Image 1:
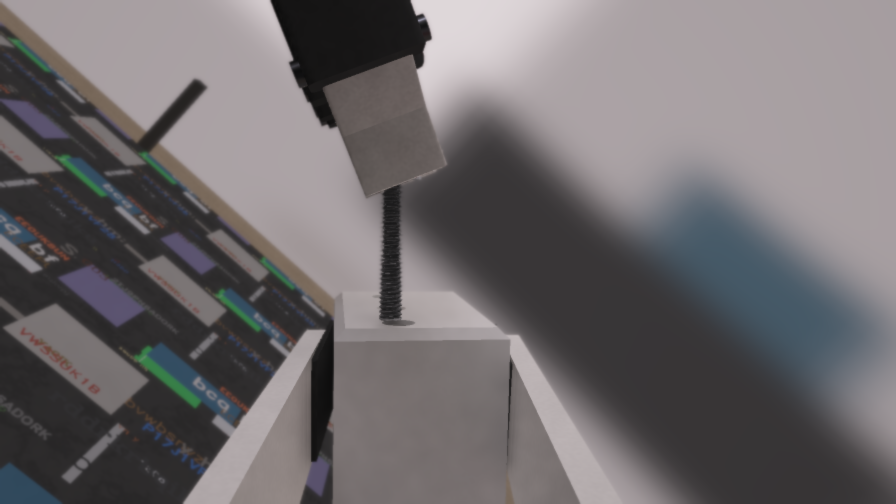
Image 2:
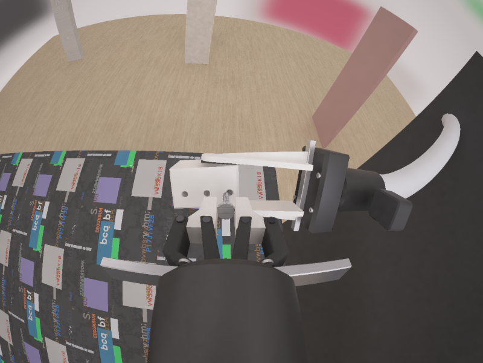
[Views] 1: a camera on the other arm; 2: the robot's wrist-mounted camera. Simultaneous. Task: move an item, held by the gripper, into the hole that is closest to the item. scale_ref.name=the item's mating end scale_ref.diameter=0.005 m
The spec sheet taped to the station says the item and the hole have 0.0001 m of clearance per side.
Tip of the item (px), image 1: [390, 319]
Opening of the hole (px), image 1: [398, 322]
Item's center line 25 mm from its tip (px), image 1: [391, 198]
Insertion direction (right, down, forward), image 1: [-0.02, 1.00, 0.08]
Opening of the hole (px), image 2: [229, 192]
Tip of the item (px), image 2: [226, 194]
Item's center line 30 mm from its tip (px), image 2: [225, 210]
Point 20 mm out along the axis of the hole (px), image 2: [230, 202]
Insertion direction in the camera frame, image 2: [-0.09, -0.29, 0.95]
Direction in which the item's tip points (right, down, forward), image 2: [-0.07, -0.29, 0.95]
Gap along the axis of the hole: 0.2 mm
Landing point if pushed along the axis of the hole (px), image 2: [226, 194]
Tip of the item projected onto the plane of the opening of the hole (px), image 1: [390, 320]
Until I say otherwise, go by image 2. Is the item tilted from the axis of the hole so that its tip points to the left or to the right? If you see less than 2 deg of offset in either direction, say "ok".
ok
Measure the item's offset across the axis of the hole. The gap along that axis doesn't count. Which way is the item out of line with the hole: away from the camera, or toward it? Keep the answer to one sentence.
It is out of line away from the camera.
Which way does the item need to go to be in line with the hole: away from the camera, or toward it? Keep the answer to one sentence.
It needs to go toward the camera.
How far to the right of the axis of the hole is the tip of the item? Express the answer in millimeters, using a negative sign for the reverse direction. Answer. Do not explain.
-3.0
